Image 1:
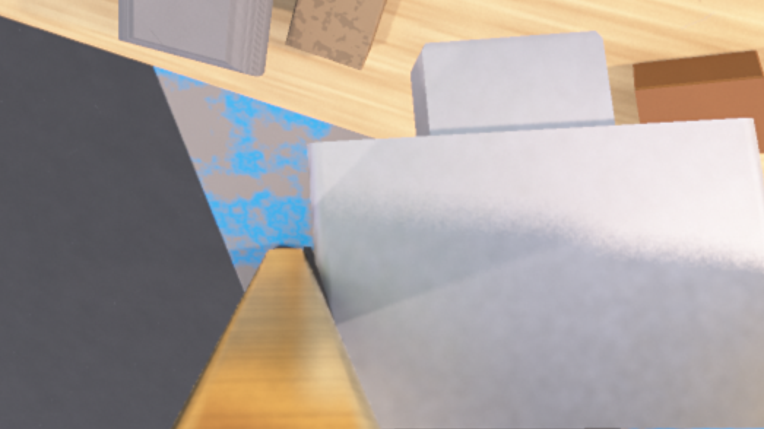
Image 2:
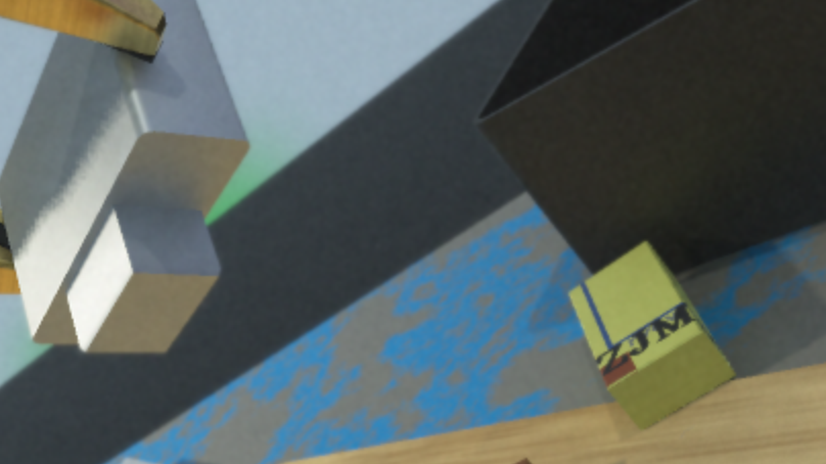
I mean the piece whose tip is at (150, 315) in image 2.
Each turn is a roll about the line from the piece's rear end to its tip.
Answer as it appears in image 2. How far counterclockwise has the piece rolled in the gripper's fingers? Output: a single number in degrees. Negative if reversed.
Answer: -12
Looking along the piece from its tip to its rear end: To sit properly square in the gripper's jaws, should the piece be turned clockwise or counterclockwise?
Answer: counterclockwise
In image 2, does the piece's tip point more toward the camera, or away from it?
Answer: toward
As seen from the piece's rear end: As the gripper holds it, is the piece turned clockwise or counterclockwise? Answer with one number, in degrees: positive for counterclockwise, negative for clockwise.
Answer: +12
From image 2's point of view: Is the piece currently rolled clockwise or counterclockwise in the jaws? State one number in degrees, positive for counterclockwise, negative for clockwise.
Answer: -12
